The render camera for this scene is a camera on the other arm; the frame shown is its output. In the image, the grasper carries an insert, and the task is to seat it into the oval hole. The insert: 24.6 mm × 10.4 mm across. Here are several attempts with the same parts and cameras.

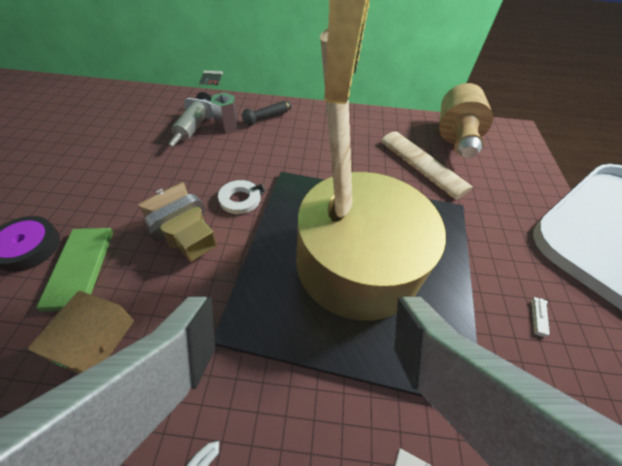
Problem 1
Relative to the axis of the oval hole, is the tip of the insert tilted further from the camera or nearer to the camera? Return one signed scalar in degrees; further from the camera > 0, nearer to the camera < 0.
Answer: -5
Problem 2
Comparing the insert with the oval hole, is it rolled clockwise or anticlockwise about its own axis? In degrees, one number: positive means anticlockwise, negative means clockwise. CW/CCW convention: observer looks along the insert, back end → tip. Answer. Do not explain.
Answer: -1

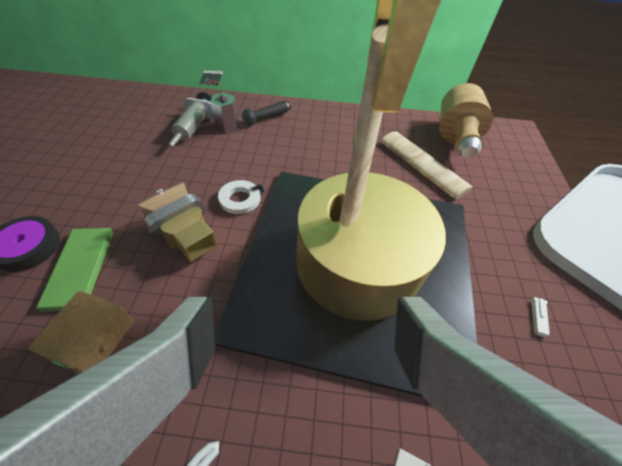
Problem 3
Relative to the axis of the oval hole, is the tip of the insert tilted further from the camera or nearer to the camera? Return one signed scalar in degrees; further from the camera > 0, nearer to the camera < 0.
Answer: -4
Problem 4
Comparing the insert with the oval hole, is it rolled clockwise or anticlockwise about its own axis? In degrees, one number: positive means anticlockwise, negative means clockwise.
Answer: -10

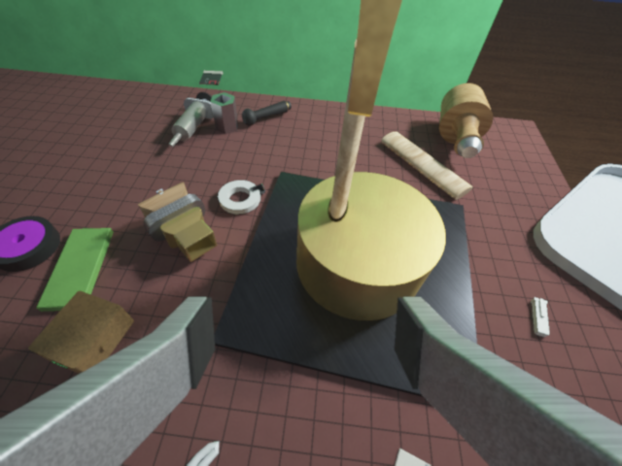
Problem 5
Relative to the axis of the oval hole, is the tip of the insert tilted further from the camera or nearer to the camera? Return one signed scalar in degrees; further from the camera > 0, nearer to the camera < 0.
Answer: 0
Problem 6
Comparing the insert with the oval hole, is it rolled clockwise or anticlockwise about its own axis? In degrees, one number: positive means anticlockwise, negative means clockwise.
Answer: 0

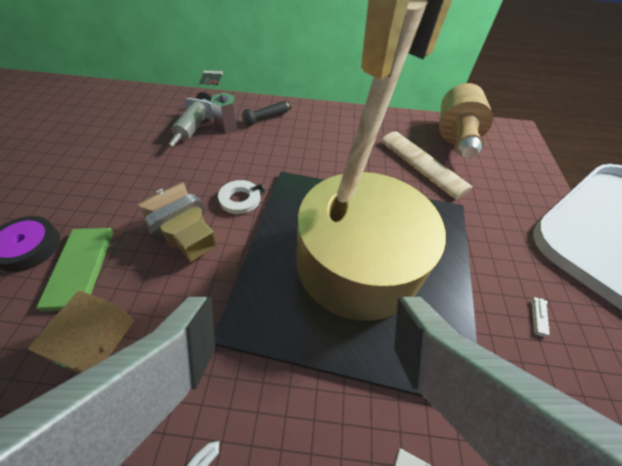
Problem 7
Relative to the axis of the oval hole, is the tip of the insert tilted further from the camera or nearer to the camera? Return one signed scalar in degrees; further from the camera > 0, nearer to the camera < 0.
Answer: -1
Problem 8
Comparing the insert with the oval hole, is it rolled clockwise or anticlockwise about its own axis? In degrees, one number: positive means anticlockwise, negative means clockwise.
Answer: -11

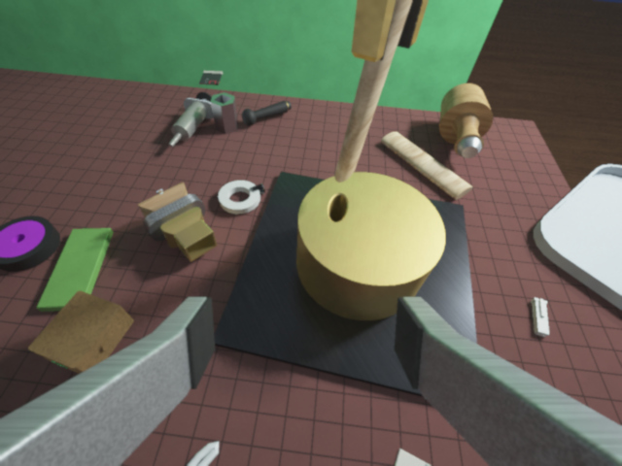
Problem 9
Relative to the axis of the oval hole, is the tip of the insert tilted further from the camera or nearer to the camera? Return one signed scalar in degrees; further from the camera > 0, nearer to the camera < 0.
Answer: 8
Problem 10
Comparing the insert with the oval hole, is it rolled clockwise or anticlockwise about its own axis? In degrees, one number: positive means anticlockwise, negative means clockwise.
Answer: -15

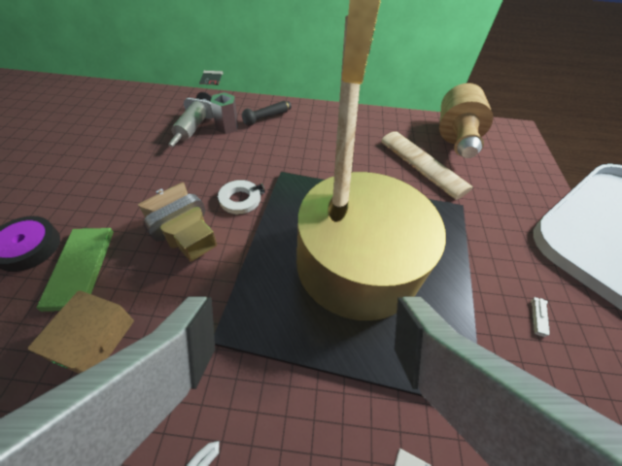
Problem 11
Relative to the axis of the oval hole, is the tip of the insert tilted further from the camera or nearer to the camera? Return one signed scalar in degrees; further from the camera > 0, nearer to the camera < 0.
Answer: -23
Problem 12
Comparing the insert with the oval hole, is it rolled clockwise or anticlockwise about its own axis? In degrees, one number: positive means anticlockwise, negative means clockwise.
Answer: 0

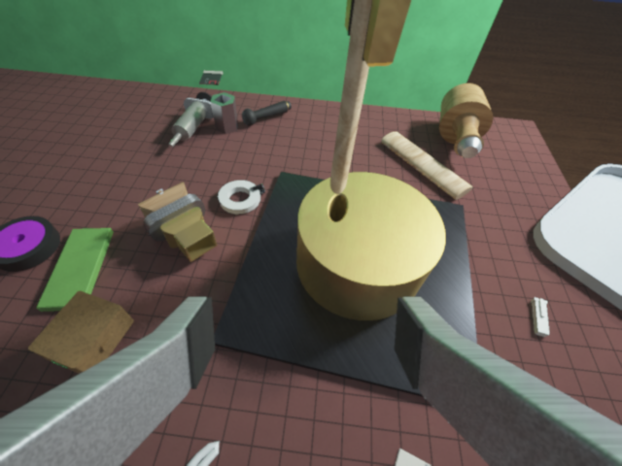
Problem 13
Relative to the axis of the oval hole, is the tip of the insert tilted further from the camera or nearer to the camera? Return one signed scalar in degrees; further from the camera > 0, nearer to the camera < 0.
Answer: 0
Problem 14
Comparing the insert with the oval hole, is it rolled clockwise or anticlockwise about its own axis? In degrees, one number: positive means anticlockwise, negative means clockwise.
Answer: 3

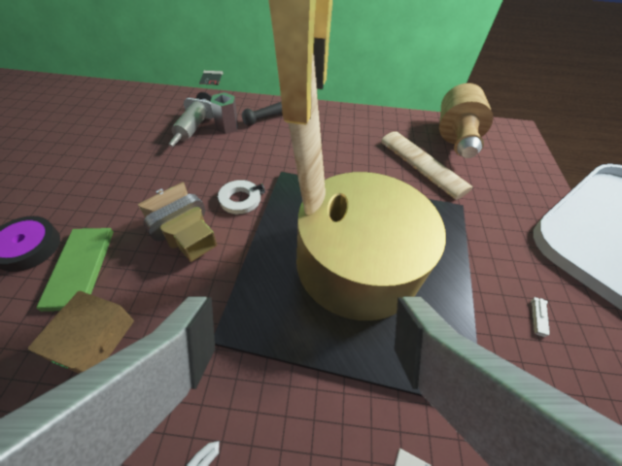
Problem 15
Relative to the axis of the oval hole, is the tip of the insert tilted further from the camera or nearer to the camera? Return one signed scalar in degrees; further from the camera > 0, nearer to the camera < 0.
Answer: 8
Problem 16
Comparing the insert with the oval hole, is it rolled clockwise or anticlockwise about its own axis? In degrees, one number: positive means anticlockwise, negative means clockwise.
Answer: -13
